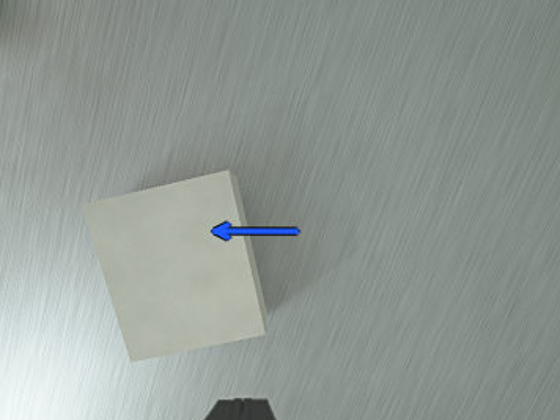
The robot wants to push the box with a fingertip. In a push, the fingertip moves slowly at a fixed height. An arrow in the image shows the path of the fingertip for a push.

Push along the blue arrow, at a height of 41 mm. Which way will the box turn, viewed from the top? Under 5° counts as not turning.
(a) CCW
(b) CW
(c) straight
a
